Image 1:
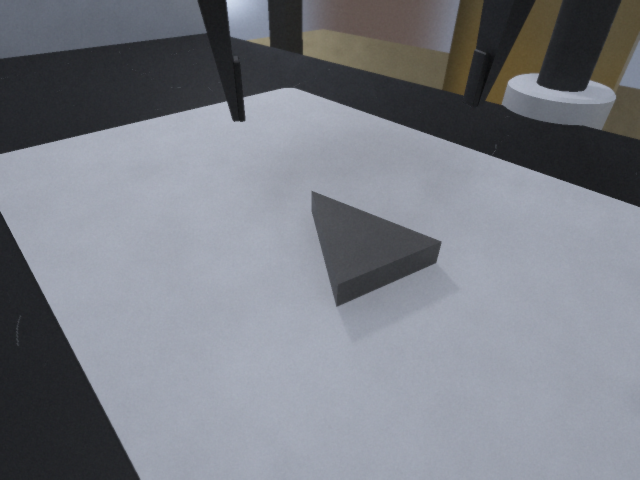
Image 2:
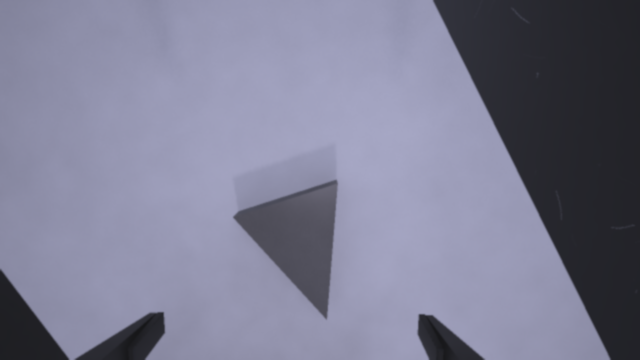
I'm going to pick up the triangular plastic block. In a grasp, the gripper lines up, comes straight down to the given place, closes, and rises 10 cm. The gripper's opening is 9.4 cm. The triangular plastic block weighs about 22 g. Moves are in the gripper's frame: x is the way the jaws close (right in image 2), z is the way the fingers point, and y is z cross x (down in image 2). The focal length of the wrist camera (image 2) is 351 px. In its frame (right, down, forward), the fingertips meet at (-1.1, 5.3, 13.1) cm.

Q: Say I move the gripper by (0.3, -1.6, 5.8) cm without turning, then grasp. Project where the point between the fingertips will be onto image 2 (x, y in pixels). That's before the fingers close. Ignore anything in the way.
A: (306, 232)

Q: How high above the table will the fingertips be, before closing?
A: 0.6 cm

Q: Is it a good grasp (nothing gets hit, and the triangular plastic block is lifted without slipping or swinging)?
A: Yes.

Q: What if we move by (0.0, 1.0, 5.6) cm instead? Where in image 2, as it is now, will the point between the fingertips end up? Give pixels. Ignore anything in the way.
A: (300, 280)

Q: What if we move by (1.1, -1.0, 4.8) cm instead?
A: (320, 250)
